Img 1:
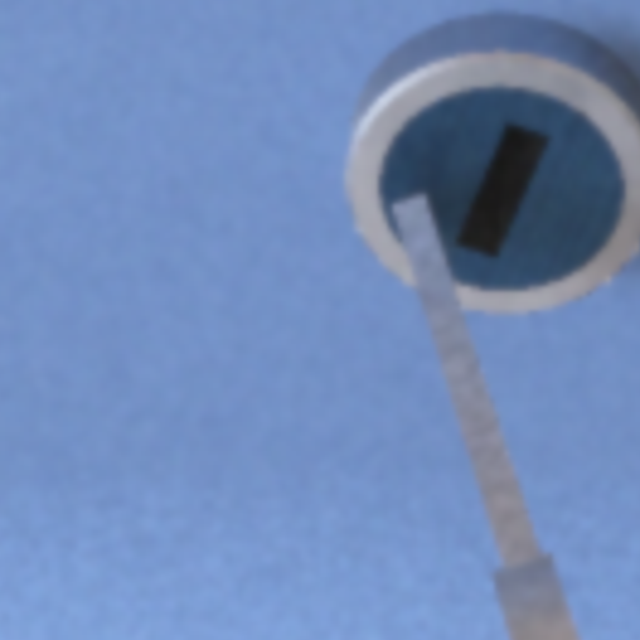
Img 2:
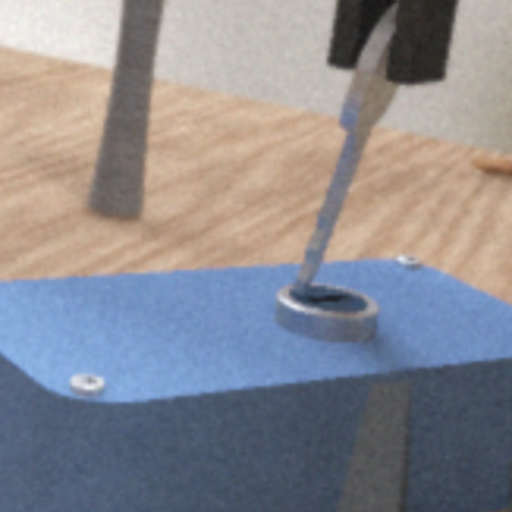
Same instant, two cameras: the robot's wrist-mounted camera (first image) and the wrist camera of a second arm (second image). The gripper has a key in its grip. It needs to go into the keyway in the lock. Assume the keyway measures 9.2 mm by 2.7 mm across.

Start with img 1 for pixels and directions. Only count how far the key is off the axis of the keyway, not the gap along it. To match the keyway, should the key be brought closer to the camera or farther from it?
Closer

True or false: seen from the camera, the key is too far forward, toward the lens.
False

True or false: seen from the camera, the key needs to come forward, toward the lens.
True

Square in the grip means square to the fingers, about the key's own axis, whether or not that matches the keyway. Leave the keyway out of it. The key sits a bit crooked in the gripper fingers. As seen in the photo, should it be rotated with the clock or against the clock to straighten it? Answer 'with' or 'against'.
with

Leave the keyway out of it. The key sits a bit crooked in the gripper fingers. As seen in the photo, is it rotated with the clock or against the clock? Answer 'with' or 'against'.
against

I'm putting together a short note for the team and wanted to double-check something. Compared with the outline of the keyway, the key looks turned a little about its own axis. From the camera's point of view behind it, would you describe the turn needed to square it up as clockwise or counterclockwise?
Clockwise

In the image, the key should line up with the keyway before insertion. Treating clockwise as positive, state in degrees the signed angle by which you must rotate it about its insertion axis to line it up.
+34°

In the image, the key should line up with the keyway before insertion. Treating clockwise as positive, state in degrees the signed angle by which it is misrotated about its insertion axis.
-34°

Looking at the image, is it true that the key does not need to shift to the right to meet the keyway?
No

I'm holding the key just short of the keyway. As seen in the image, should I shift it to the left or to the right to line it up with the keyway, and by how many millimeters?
To the right, 5 mm

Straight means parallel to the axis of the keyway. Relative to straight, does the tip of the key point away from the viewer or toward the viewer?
toward

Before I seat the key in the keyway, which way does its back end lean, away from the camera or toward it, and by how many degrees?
Away from the camera, by 4 degrees.

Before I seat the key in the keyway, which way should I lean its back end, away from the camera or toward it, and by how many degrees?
Toward the camera, by 4 degrees.

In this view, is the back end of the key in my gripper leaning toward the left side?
No
